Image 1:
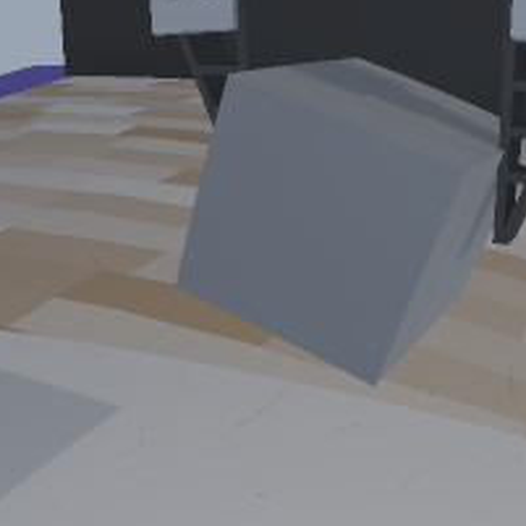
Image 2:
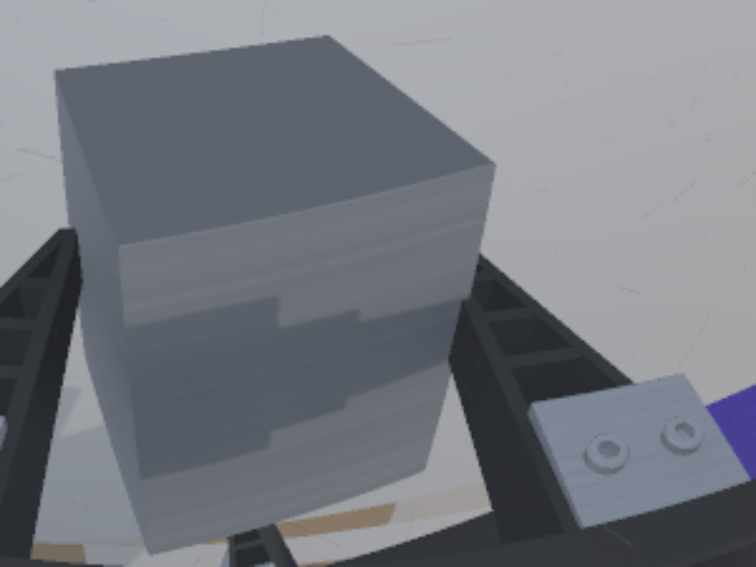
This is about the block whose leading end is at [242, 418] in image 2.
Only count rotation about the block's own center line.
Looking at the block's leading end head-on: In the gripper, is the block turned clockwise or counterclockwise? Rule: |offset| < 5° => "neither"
clockwise
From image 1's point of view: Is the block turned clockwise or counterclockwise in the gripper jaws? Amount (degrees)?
18.7° clockwise
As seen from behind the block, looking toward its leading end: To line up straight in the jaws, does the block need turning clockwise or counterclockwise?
clockwise
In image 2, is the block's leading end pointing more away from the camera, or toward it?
away
